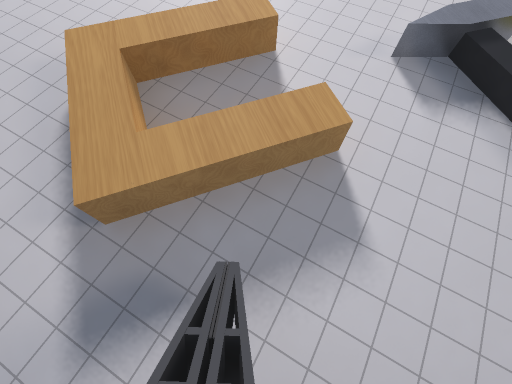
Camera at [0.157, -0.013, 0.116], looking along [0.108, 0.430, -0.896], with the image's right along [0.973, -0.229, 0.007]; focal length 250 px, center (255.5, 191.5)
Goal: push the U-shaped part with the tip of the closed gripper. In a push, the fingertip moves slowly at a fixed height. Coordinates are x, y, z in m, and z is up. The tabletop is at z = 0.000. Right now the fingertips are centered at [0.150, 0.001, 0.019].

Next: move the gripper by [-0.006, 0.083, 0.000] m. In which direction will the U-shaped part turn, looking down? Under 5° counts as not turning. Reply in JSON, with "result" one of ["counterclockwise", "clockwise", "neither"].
{"result": "neither"}

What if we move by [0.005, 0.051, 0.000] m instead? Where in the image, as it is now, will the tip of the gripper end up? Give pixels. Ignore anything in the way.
[219, 163]
